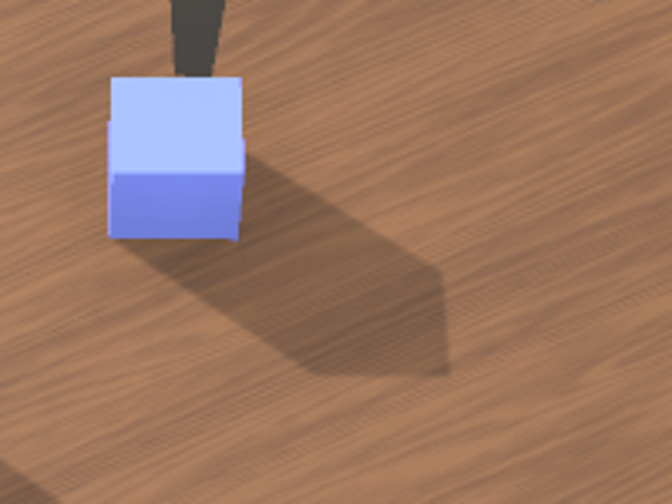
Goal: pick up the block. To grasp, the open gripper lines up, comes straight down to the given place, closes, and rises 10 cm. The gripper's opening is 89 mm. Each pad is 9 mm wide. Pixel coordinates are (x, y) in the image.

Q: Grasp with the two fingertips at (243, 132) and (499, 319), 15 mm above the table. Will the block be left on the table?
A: Yes.
